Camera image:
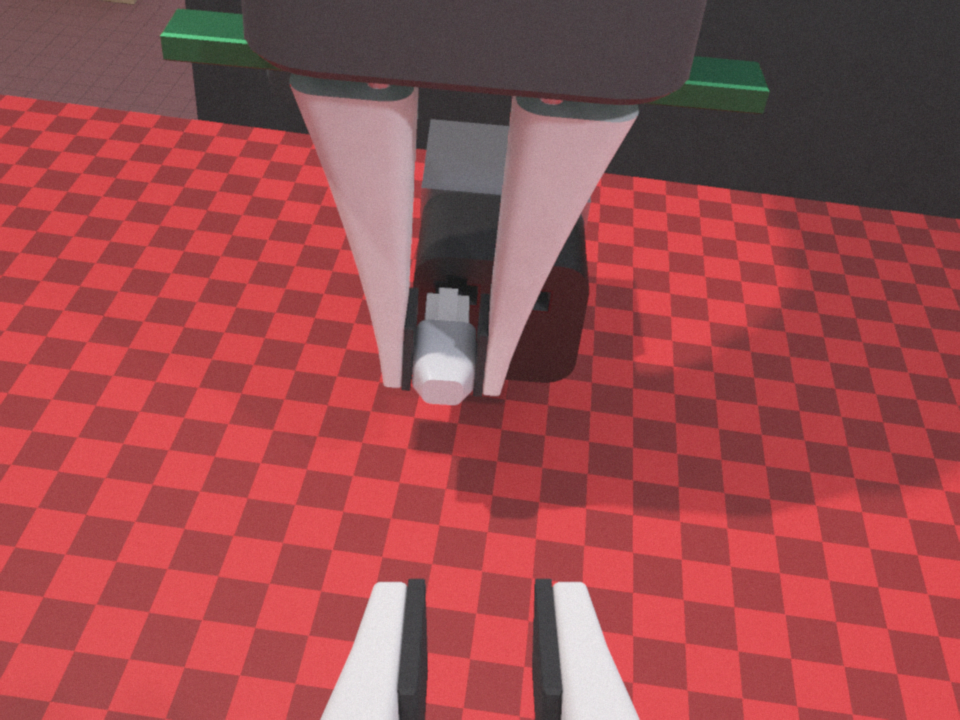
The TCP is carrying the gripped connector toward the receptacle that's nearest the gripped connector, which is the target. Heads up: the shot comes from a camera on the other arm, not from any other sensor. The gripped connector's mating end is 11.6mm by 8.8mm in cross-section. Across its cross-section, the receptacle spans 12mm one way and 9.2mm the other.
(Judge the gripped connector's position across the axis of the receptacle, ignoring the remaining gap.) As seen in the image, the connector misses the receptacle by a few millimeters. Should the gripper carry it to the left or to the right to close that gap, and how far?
To the right, 2 mm
